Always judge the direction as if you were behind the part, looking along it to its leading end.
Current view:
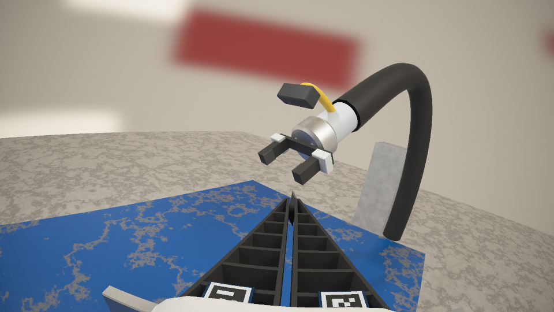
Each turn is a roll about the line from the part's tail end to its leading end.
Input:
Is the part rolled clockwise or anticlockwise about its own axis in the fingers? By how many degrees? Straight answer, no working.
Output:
anticlockwise, 29°
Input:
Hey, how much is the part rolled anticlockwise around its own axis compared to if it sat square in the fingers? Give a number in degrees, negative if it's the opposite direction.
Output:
+29
